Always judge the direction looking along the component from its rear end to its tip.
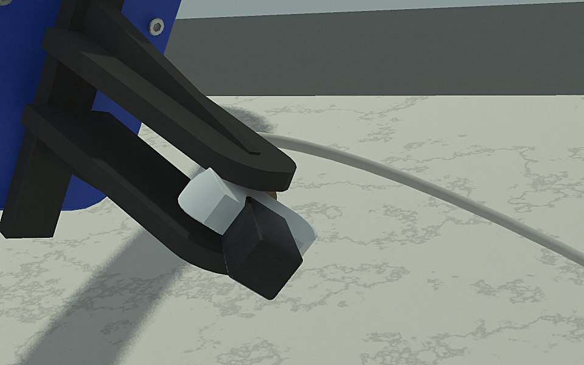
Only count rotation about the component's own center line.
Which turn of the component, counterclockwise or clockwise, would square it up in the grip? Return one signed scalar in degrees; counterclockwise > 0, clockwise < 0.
-17
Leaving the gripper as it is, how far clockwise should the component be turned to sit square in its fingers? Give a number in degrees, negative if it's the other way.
17
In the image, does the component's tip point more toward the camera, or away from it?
toward
